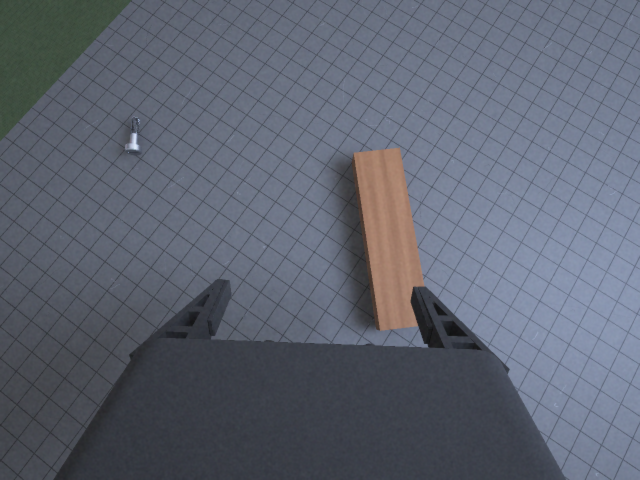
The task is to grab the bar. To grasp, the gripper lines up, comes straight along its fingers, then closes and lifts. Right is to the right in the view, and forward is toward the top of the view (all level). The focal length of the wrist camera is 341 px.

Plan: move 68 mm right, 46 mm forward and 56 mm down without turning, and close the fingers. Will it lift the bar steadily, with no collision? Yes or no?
Yes

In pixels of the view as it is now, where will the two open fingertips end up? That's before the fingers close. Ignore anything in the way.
(348, 227) and (482, 232)

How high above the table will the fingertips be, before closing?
9 mm

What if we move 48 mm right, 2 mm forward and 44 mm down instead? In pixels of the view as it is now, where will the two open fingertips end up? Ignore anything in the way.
(321, 289) and (467, 294)

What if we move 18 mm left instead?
(196, 287) and (377, 293)

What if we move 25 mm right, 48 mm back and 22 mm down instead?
(281, 376) and (450, 382)

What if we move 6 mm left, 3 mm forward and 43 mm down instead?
(238, 287) and (384, 292)

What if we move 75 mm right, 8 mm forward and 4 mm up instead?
(374, 270) and (558, 277)

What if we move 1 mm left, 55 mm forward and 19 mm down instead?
(242, 199) and (397, 204)

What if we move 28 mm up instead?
(214, 283) and (427, 291)
